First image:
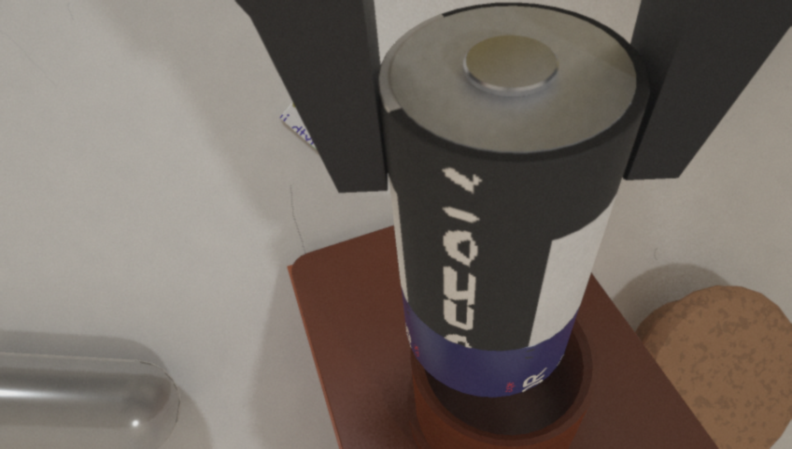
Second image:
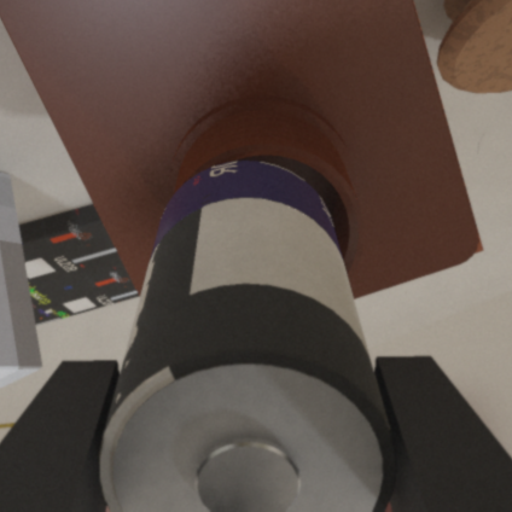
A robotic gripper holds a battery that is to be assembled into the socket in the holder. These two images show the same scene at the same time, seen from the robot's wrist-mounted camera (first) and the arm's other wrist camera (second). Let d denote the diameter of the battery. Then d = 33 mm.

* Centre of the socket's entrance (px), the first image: (502, 352)
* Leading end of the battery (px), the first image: (485, 320)
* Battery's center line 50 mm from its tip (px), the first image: (503, 136)
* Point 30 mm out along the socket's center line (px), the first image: (515, 271)
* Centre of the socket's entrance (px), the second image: (265, 239)
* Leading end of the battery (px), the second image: (246, 244)
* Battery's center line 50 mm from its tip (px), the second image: (247, 414)
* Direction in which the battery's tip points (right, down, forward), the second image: [0.00, -0.39, 0.92]
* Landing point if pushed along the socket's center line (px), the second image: (246, 225)
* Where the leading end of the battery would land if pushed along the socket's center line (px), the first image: (483, 340)
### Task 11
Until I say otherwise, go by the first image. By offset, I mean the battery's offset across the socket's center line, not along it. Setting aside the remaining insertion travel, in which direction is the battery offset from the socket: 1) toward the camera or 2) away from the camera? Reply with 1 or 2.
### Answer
2
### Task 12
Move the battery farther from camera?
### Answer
No
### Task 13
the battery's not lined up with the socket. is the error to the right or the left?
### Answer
to the left
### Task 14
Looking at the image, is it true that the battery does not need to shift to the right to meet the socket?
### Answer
No
